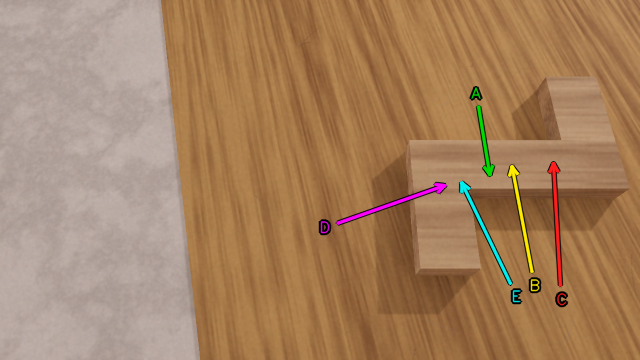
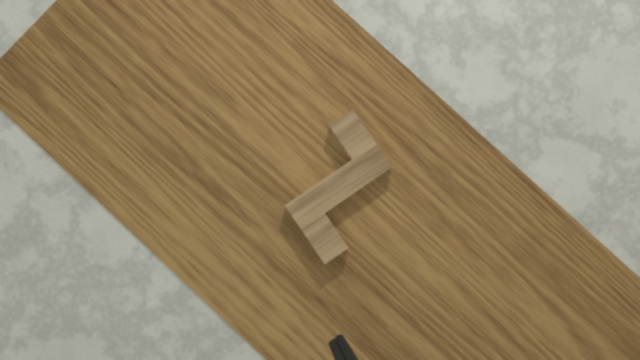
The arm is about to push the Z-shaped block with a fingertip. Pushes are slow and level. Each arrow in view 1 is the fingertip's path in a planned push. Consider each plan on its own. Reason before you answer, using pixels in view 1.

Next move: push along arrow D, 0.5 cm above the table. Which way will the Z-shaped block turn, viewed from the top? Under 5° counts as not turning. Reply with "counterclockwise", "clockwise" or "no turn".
Center of mass: (511, 169)
Path: (338, 223) to (444, 185)
Looking along the push, its line passes 0.4 cm left of the center of mass.
That leaves almost no lever to turn it.
Answer: no turn

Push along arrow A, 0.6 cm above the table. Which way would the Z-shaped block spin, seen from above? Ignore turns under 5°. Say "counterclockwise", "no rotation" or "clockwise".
Center of mass: (511, 169)
Path: (478, 106) to (489, 174)
Looking along the push, its line passes 1.2 cm right of the center of mass.
Pushing on the right turns it counterclockwise.
Answer: counterclockwise

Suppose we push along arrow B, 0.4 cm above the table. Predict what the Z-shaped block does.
Center of mass: (511, 169)
Path: (531, 271) to (512, 166)
Looking along the push, its line passes 0.1 cm right of the center of mass.
That leaves almost no lever to turn it.
Answer: It slides along with almost no turn.
